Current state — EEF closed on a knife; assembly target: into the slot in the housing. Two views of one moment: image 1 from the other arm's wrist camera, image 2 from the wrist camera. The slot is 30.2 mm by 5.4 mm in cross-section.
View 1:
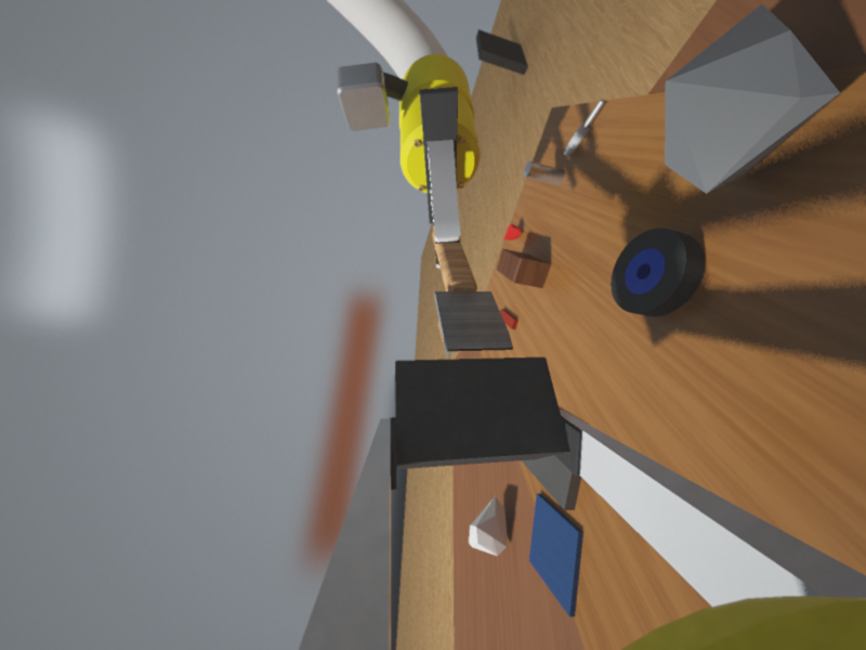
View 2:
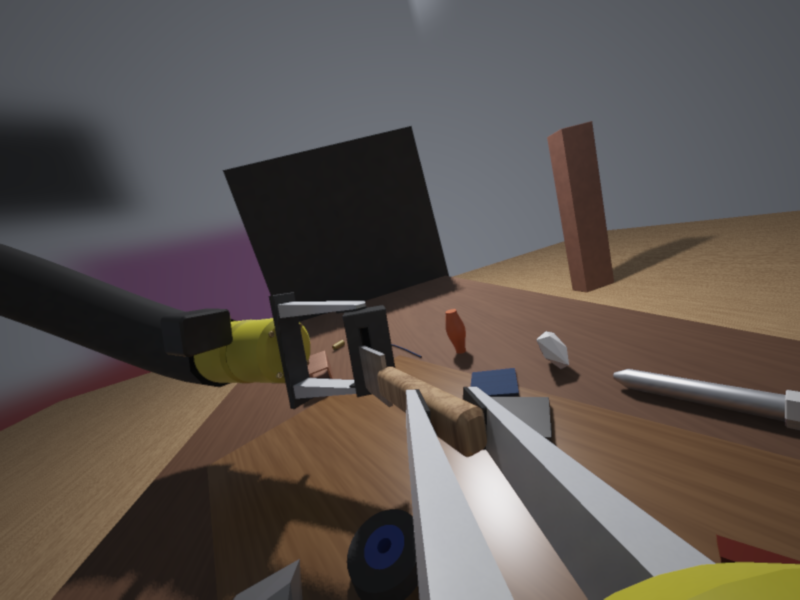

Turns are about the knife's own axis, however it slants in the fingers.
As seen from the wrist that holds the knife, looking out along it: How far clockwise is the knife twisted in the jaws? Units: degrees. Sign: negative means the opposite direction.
-10
